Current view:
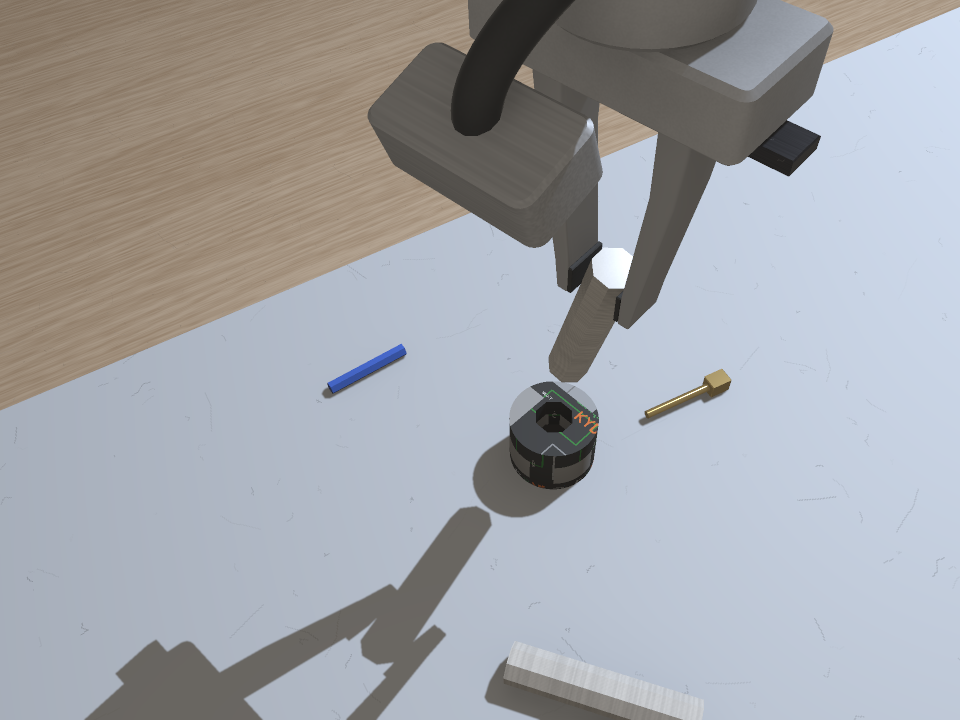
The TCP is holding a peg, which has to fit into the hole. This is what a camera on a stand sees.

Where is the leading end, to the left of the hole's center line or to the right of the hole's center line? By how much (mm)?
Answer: right, 5 mm
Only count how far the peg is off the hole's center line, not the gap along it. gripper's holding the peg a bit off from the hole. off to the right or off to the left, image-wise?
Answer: to the right
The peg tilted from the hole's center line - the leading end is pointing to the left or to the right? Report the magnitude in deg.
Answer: left, 10°
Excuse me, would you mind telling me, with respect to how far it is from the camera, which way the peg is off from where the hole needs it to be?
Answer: Too near the camera
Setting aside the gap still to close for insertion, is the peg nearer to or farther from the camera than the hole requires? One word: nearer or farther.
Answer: nearer
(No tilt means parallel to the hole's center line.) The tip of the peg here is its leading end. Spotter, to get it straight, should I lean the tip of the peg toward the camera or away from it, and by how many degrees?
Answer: Toward the camera, 10°
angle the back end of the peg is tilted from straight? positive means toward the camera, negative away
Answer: +10°
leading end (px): [567, 364]
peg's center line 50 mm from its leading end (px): [590, 318]
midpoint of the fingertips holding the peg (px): [606, 293]
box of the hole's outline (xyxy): [536, 402, 572, 432]
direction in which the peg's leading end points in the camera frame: [-0.12, 0.43, 0.90]
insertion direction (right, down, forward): [0.03, 0.60, 0.80]
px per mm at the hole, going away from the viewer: 1.5
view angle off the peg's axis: 28°
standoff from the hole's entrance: 52 mm
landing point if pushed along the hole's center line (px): [563, 420]
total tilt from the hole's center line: 14°
